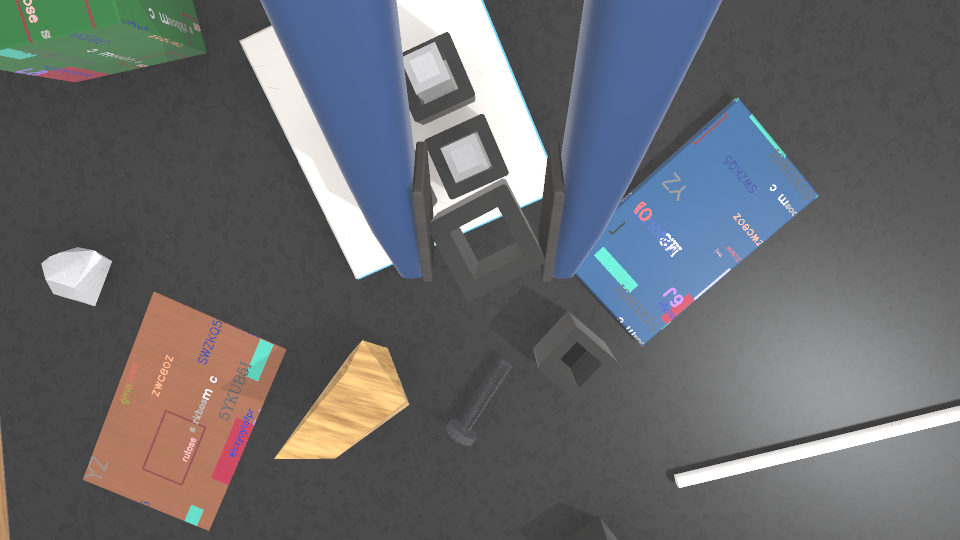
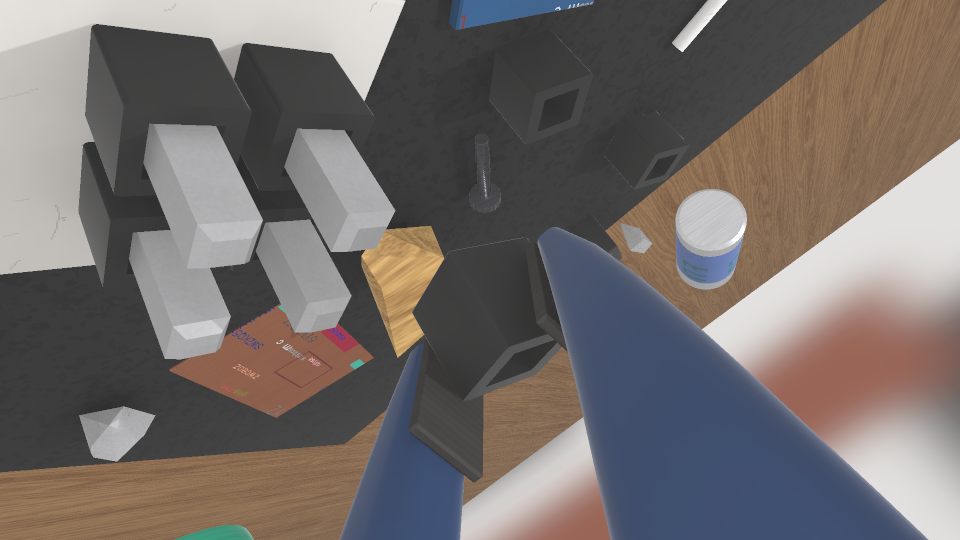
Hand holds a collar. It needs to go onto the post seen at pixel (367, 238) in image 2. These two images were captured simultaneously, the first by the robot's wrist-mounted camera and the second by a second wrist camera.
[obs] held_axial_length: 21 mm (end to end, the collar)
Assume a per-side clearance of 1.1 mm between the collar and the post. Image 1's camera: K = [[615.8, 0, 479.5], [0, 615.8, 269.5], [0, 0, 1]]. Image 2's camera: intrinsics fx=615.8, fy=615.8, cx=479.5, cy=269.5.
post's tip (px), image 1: x=464, y=158
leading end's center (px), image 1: x=488, y=230
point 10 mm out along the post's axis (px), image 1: x=463, y=158
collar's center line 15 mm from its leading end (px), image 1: x=486, y=239
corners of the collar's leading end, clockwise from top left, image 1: x=435, y=213, x=504, y=177, x=540, y=246, x=471, y=281
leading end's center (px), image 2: x=468, y=274
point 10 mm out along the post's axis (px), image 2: x=391, y=279
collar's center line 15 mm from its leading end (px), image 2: x=506, y=334
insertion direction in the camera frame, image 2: [-0.51, -0.75, 0.42]
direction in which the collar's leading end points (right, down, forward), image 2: [-0.49, -0.77, 0.40]
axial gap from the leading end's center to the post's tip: 10.7 mm
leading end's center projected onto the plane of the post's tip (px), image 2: x=443, y=236
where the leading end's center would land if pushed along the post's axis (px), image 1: x=487, y=225
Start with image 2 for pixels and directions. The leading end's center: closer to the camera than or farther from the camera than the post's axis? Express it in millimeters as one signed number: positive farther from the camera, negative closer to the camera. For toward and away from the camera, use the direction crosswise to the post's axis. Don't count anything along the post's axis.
14.4
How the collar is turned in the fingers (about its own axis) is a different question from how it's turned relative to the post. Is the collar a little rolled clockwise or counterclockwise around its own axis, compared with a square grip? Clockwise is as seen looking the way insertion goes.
counterclockwise
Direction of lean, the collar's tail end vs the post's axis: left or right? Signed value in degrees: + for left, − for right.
1.3
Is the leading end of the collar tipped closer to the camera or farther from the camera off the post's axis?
closer
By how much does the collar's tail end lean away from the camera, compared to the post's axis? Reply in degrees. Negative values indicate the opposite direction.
1.6
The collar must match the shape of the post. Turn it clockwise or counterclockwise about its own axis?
clockwise
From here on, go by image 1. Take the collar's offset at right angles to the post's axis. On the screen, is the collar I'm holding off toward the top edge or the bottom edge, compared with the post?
bottom
